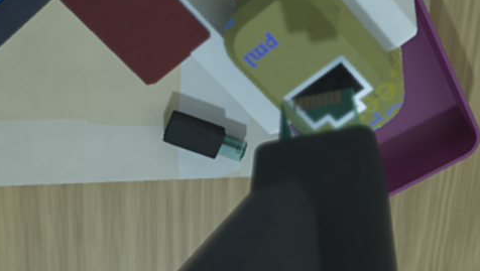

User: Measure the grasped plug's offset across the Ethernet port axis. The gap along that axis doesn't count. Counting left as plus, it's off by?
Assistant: 0.8 mm

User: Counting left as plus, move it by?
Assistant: -0.8 mm

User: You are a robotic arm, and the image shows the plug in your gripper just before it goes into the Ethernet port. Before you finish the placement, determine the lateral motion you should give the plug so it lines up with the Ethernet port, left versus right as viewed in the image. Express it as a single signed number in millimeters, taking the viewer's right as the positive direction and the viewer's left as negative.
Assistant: +0.8 mm

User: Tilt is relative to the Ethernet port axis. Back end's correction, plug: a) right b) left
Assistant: b

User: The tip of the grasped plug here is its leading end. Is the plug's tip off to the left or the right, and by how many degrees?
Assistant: The left, 3°

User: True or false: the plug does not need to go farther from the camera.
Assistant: False

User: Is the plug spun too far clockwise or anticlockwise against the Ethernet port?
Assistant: clockwise

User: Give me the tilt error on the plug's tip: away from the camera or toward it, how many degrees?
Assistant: Toward the camera, 3°
